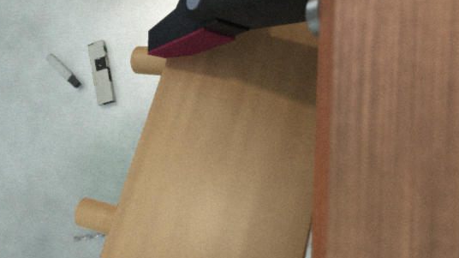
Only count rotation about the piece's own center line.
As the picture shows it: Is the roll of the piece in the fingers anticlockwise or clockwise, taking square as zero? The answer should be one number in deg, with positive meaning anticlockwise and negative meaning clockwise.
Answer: -19
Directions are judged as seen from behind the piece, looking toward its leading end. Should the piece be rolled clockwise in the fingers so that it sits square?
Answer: no
